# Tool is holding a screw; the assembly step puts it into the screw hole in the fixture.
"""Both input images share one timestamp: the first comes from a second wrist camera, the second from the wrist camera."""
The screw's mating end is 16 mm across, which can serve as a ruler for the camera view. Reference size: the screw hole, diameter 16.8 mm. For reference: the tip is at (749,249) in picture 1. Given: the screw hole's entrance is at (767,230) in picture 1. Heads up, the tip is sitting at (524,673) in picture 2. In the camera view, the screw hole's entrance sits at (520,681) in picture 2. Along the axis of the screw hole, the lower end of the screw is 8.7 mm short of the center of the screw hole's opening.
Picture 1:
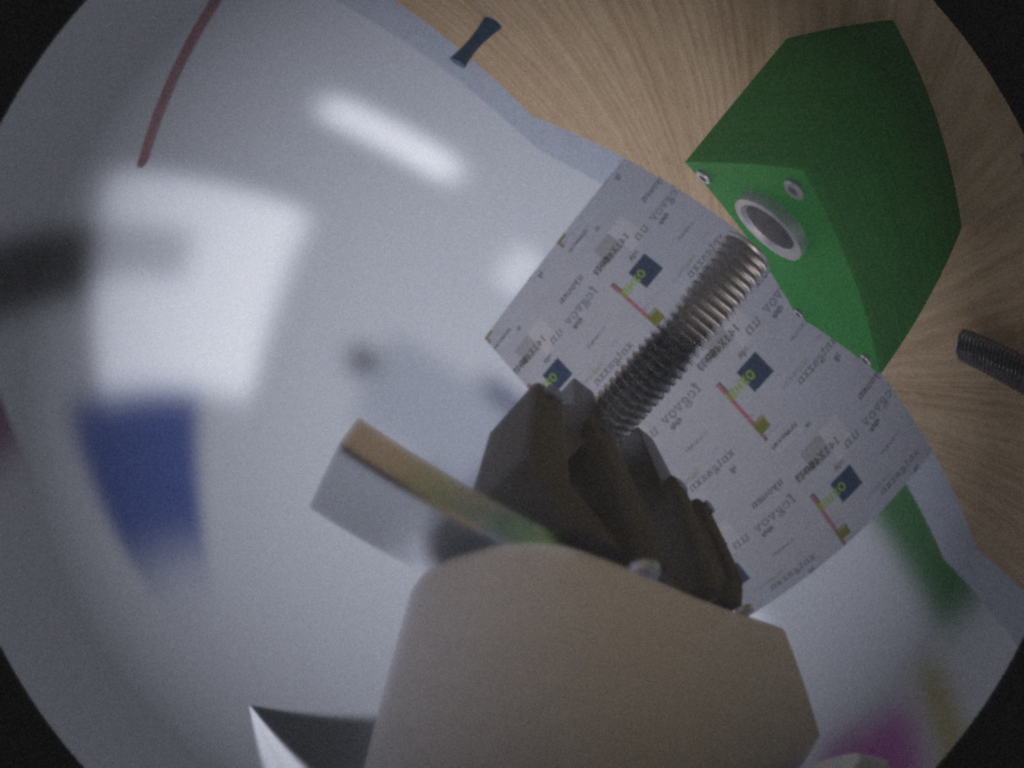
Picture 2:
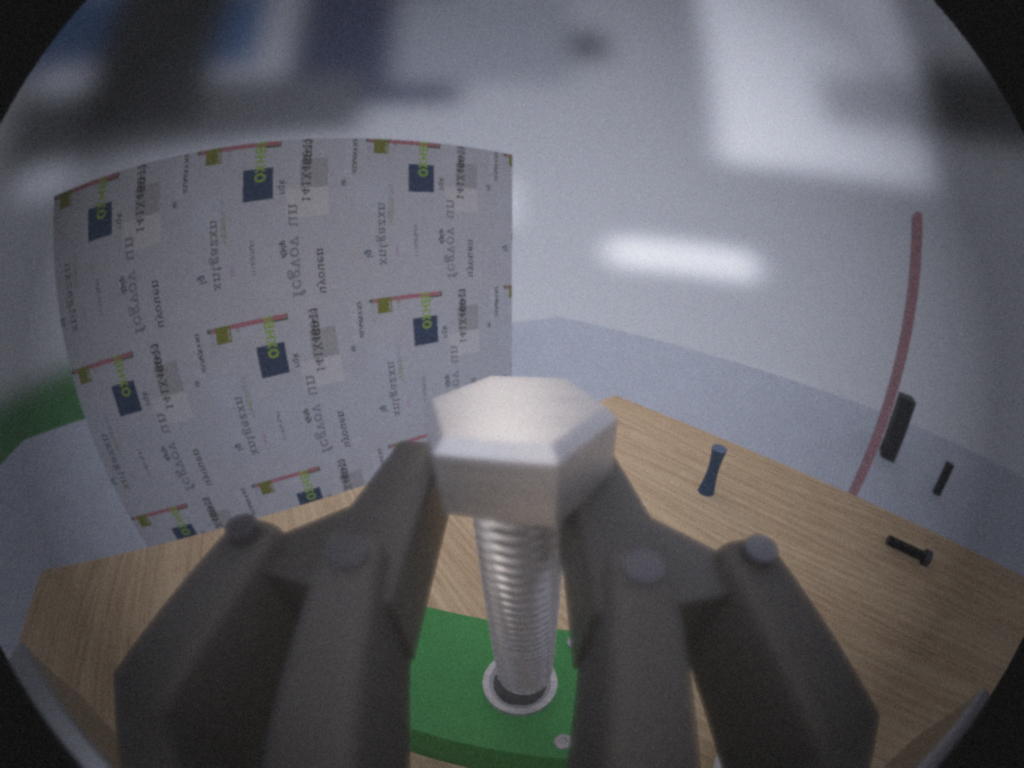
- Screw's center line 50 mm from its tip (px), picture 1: (638,385)
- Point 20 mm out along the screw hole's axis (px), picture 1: (727,281)
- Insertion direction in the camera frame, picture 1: [0.58, -0.71, -0.40]
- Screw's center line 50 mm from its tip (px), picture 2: (521,574)
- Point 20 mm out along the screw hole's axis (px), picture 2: (521,657)
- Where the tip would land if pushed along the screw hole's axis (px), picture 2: (523,682)
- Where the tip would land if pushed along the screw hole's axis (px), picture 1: (766,227)
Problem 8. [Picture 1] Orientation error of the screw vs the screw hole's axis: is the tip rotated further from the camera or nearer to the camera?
Nearer
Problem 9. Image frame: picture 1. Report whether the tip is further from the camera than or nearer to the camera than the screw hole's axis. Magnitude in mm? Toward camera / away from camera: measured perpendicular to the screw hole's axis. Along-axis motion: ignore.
Nearer, 1 mm
